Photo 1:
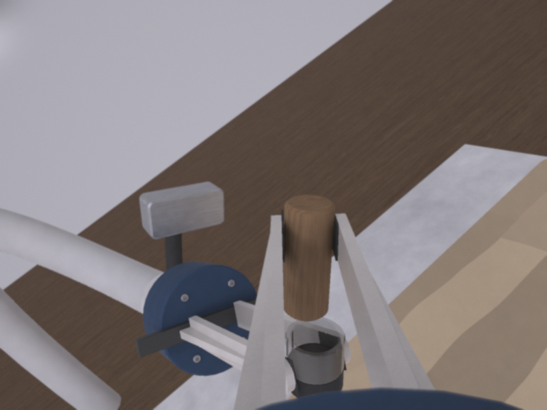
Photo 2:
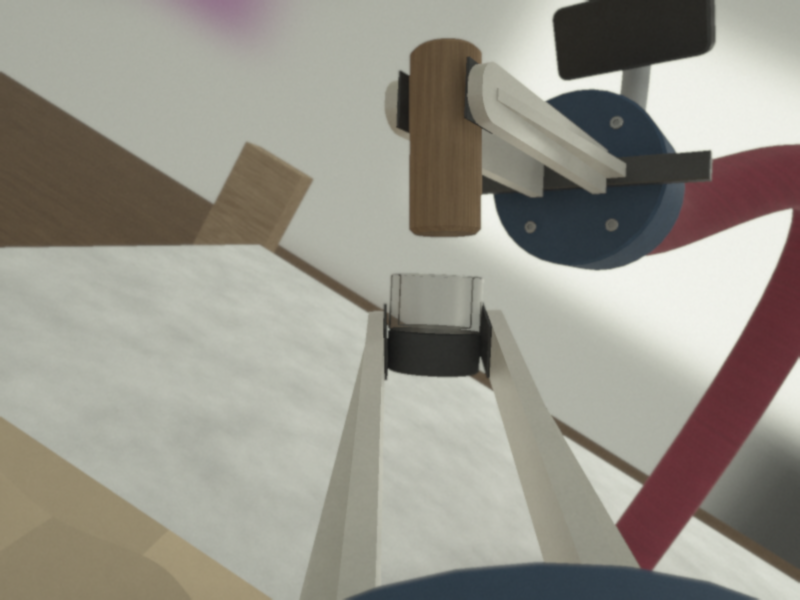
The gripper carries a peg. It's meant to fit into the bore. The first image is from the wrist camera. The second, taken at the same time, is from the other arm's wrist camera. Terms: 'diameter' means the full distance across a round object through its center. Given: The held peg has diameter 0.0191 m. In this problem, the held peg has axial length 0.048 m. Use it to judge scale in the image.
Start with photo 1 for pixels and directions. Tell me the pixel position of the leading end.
[305, 309]
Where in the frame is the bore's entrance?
[315, 334]
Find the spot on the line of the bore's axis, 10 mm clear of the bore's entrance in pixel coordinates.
[315, 315]
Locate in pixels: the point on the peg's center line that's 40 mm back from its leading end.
[309, 222]
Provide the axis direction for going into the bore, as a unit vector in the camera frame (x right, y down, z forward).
[0.03, 0.92, 0.38]
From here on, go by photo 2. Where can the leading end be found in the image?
[445, 234]
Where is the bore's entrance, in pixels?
[436, 275]
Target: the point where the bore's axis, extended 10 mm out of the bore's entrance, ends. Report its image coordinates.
[438, 238]
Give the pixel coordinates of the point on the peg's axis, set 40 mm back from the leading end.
[445, 82]
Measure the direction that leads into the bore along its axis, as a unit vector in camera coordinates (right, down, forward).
[-0.04, 1.00, 0.01]
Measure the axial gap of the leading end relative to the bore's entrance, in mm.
11 mm
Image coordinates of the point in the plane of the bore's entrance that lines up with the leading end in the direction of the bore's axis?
[443, 275]
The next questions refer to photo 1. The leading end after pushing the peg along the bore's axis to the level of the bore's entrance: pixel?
[305, 329]
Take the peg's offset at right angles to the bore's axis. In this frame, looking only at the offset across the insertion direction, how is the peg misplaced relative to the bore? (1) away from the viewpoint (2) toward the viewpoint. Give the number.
1
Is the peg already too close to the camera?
No
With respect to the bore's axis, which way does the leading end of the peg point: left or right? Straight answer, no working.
left
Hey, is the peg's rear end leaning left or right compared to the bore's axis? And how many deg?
right, 2 deg
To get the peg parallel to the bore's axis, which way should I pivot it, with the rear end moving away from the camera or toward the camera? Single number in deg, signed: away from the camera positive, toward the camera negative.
-1
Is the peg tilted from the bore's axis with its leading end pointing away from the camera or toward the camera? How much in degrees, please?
toward, 1 deg
